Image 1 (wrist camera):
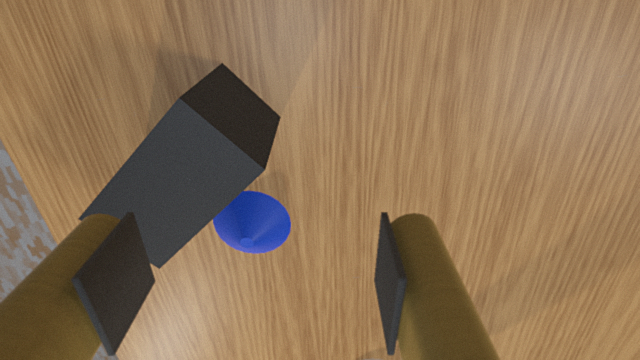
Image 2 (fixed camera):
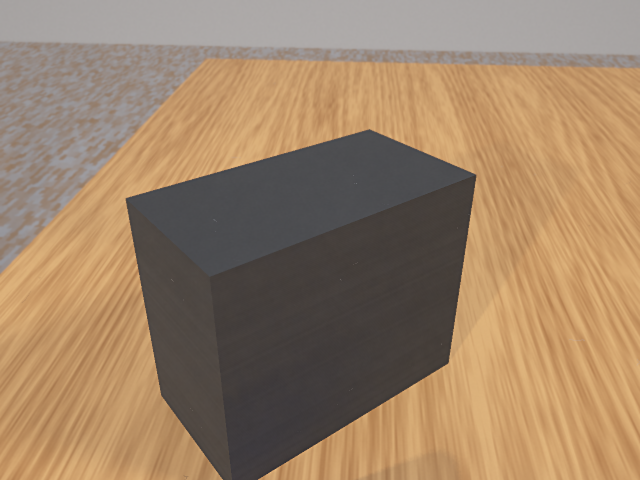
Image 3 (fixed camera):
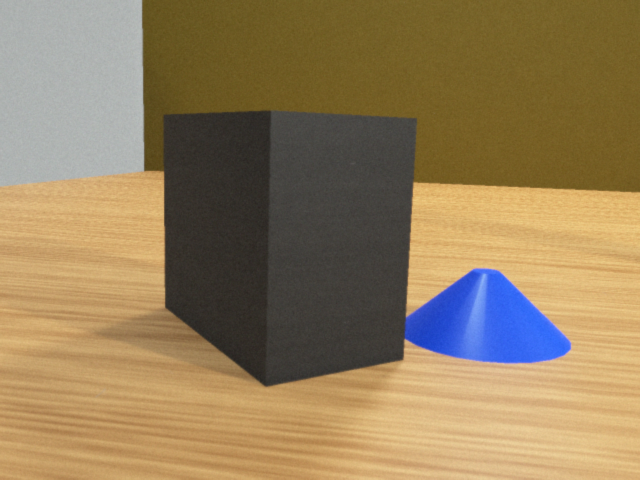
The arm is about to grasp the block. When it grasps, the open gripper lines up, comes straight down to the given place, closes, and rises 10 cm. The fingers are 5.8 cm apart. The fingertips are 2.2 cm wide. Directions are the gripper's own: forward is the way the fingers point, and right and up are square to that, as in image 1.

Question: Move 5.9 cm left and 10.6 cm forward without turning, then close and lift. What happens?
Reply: It slips out as the fingers close.

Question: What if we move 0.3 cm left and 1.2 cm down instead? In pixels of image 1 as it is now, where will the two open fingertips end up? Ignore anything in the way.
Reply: (145, 282) and (362, 281)

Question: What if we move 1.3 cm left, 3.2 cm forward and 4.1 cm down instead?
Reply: (174, 273) and (323, 273)

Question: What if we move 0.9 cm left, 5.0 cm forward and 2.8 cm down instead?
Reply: (193, 220) and (332, 219)
